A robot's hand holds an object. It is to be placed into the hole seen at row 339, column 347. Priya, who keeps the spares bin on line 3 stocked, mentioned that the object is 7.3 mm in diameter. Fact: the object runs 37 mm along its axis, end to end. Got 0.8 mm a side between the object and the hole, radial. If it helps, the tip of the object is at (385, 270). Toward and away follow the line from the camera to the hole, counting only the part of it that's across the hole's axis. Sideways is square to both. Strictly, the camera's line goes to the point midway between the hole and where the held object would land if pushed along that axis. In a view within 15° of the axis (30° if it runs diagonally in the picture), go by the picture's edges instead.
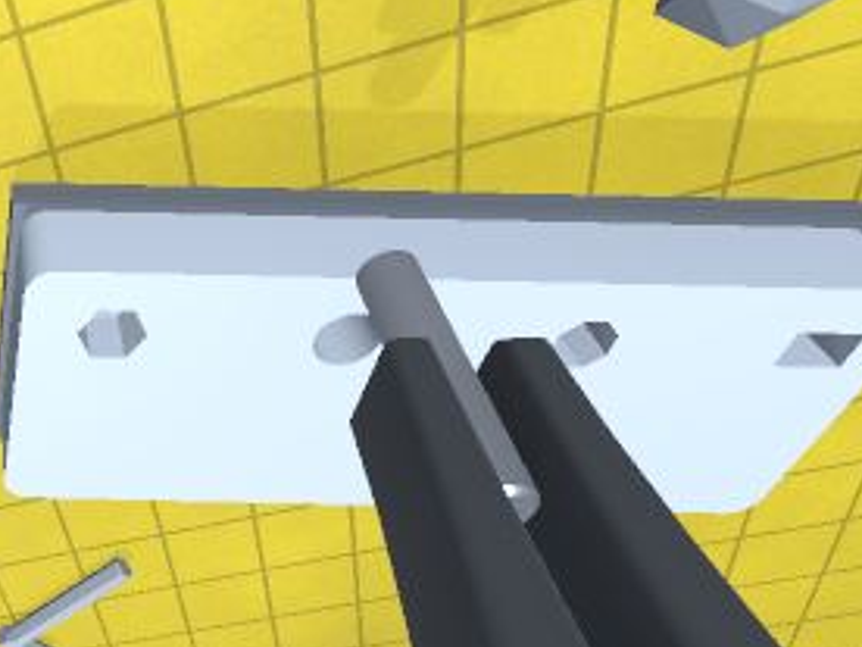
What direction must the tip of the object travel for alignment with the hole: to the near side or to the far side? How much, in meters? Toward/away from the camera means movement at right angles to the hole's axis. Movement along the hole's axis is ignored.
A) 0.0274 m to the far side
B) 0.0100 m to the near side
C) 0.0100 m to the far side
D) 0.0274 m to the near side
C
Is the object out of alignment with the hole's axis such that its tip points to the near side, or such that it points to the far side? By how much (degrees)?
Near side, 2.9°
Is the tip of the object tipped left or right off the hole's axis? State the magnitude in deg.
Right, 1.1°
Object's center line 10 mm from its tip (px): (411, 325)
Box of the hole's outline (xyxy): [313, 313, 382, 364]
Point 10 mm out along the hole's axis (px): (370, 391)
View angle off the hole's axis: 44.4°
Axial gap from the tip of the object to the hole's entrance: 0.0017 m
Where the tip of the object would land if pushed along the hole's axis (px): (380, 262)
